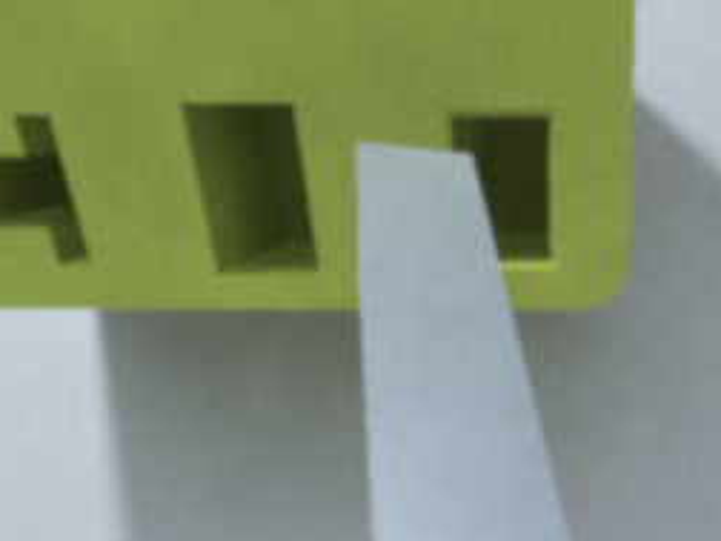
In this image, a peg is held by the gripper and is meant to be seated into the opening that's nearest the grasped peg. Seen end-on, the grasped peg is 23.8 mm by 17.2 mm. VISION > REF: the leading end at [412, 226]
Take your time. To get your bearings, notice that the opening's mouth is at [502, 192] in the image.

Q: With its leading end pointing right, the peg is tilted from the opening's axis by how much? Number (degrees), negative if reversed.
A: -11
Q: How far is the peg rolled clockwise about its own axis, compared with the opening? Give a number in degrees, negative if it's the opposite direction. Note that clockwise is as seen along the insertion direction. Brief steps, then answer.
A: Across its leading end, its midline runs from [357, 222] to [466, 231]
Matched to the opening, that would run from [358, 230] to [466, 223]
So it's rolled about 9° clockwise
So: 9
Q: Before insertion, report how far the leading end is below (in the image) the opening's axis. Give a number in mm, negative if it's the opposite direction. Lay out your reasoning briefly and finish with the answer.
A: Leading end at [412, 226], opening at [502, 192]
Gap along the axis ≈ 26.1 mm
Pushed straight in, it lands at [437, 209]
Its miss has a component of 16.7 px down in the image
Scale that way ≈ 6.02 px/mm
Offset = 16.7 / 6.02 = 2.8 mm
So: 2.8
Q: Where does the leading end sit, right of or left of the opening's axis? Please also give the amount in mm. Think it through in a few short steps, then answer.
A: Leading end at [412, 226], opening at [502, 192]
Gap along the axis ≈ 26.1 mm
Pushed straight in, it lands at [437, 209]
Its miss has a component of 66.5 px left
Scale that way ≈ 5.36 px/mm
Offset = 66.5 / 5.36 = 12.4 mm
So: left, 12.4 mm
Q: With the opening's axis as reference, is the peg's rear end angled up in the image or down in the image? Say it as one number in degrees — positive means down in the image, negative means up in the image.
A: 19
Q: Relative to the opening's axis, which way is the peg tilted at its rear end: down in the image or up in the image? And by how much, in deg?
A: down, 19 degrees
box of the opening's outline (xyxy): [449, 115, 551, 263]
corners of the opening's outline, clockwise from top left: [449, 115], [548, 115], [551, 263], [460, 263]
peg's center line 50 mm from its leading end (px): [439, 417]
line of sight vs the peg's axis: 26 degrees
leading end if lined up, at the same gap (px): [488, 207]
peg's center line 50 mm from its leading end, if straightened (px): [334, 283]
